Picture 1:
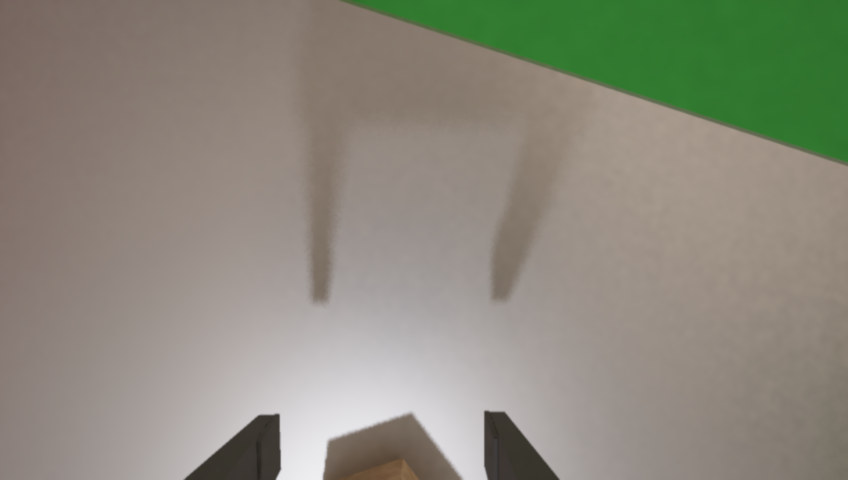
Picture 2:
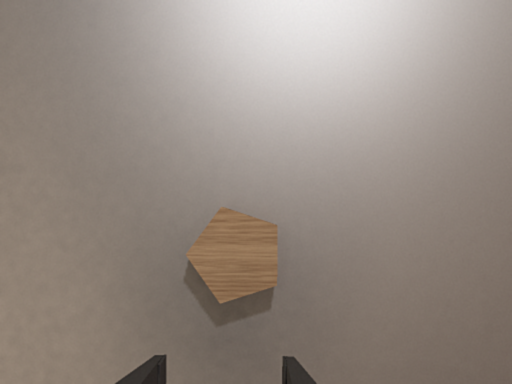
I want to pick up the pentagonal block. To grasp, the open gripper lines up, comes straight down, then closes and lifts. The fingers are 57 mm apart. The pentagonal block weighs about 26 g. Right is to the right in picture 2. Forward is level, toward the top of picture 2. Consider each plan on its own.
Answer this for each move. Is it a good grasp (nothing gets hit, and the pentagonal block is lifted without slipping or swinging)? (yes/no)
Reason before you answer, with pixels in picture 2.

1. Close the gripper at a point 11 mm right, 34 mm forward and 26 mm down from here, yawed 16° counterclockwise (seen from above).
Open fingertips: [196, 307] and [298, 280]
Their height above the table: 22 mm
Way in: clear.
The fingers overlap it by 3 mm from their tips.
Width at the pads: 37 mm
Once gripped, the pads press on it about 20° from head-on.
Weight: about 26 g
Center of mass: [237, 253], 19 mm horizontally from the middle of where it's gripped
The pads can hold that.
Answer: yes

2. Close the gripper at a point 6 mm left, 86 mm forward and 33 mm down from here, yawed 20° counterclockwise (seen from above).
Open fingertips: [169, 215] and [266, 181]
Their height above the table: 14 mm
Way in: clear.
The fingers overlap it by 10 mm from their tips.
They only catch its edge, so the first finger pushes it aside.
Answer: no
